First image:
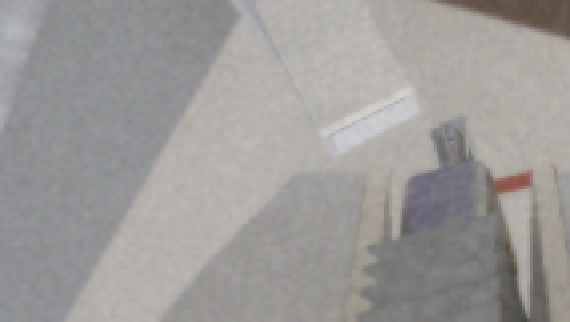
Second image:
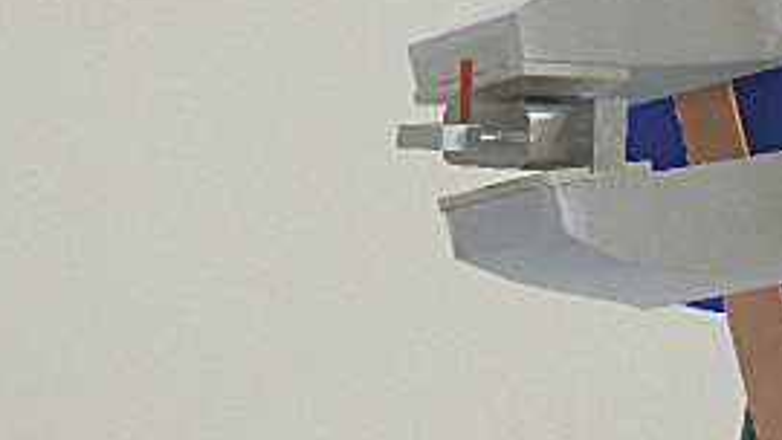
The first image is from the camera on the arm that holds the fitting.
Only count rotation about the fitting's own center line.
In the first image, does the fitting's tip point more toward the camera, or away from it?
away
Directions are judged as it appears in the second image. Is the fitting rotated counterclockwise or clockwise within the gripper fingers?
clockwise
